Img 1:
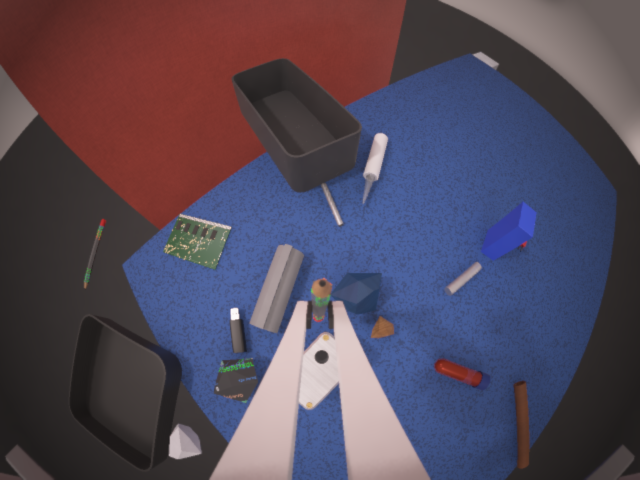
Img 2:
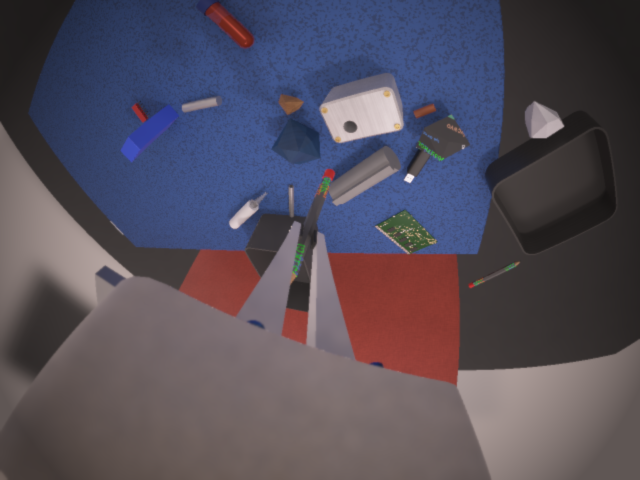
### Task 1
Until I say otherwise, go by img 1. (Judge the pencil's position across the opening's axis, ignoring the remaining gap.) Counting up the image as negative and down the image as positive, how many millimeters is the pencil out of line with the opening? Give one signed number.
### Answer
-33.6 mm

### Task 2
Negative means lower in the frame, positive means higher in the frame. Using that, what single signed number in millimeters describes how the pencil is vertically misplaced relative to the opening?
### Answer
+33.6 mm

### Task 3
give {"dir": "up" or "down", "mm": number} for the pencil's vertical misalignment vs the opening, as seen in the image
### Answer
{"dir": "up", "mm": 33.6}

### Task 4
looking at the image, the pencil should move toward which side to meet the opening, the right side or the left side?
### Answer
the right side

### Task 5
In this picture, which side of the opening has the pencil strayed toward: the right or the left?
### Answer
It has strayed toward the left.
